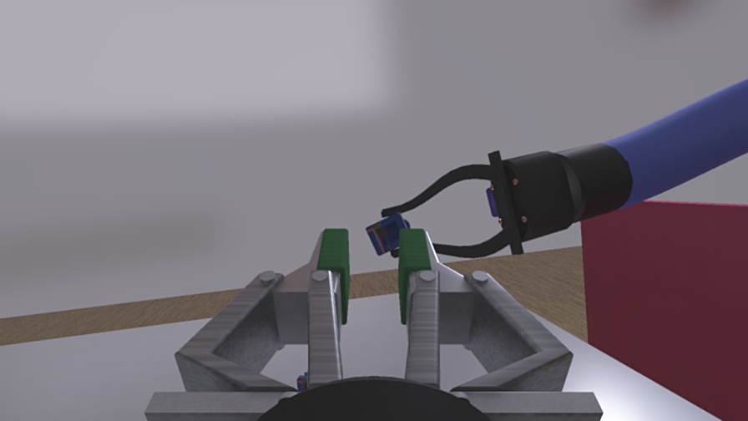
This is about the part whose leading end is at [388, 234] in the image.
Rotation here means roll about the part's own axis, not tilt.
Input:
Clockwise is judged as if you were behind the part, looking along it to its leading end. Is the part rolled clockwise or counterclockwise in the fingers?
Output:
clockwise
